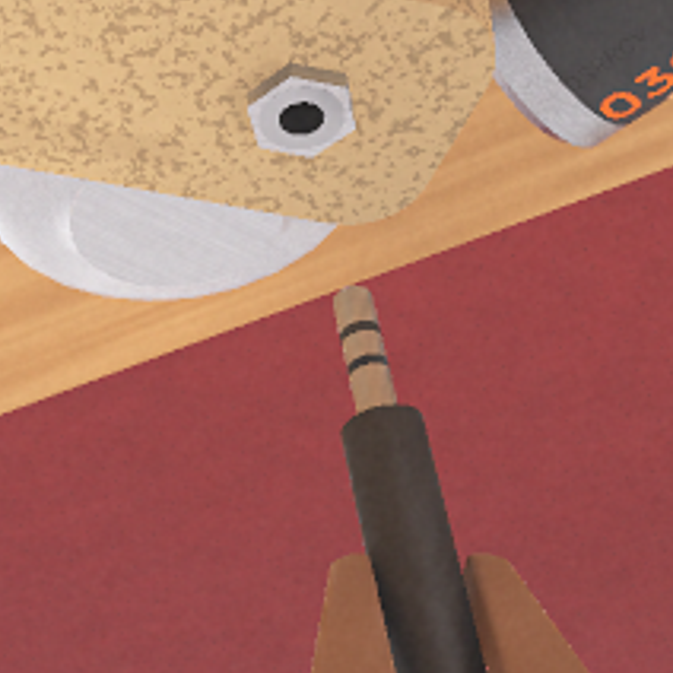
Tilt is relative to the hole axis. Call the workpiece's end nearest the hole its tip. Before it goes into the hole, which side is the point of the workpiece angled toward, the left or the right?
It's angled toward the left.
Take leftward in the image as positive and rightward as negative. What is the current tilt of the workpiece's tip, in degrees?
7.3°
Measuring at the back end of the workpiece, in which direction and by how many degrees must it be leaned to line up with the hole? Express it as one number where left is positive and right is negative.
+7.3°
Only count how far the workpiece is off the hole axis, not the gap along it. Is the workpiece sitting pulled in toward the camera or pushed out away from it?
Pushed out away from the camera, 9.8 mm.
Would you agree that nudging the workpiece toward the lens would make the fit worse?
No
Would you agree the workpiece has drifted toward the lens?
No
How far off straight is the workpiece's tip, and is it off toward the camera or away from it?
2.0°, toward the camera
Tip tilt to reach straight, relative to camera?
2.0° away from the camera.
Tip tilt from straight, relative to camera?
2.0° toward the camera.
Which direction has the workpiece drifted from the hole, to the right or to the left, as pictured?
It has drifted to the right.
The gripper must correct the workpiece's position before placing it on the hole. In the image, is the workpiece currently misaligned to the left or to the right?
To the right
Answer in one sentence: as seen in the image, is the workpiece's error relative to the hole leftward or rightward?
Its error is rightward.
